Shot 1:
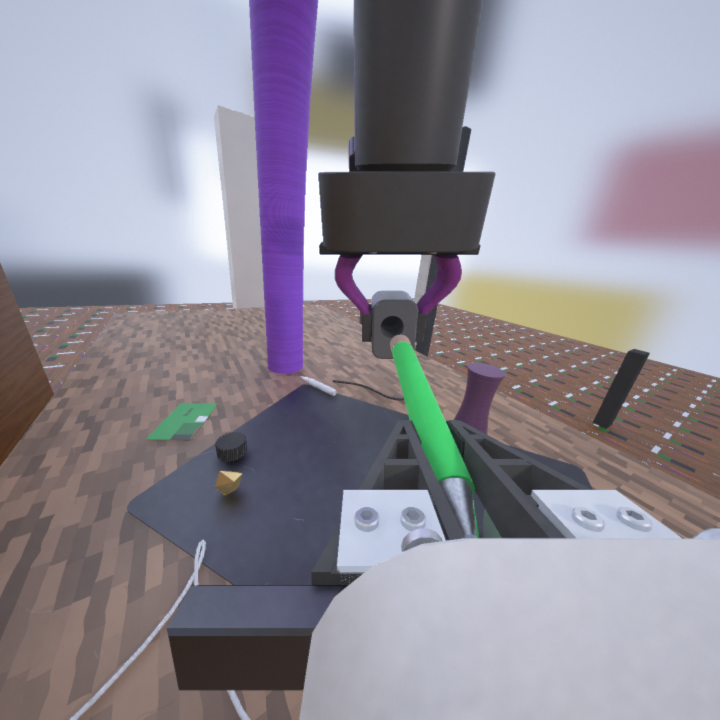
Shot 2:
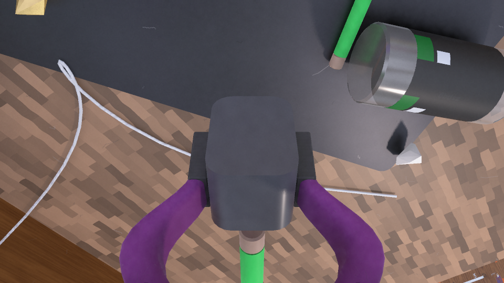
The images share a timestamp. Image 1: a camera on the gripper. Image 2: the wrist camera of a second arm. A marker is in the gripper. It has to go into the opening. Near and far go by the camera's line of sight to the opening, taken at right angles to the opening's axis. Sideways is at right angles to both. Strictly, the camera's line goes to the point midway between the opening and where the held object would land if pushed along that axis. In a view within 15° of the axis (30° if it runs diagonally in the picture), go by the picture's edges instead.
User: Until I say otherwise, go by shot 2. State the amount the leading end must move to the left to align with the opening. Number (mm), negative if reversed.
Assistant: +1.8
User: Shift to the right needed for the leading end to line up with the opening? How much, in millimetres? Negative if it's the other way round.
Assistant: -1.8
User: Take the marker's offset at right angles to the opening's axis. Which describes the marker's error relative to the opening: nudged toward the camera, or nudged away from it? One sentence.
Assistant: It's nudged away from the camera.
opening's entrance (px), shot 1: [392, 327]
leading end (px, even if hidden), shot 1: [399, 343]
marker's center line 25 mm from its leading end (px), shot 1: [405, 361]
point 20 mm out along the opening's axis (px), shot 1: [395, 337]
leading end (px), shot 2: [252, 229]
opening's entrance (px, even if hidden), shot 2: [247, 193]
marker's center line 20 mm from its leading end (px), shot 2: [252, 253]
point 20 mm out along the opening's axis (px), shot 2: [247, 223]
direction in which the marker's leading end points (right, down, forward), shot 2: [0.00, -0.75, -0.66]
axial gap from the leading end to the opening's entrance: 26.2 mm
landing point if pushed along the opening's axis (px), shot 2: [252, 191]
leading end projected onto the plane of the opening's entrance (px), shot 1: [394, 329]
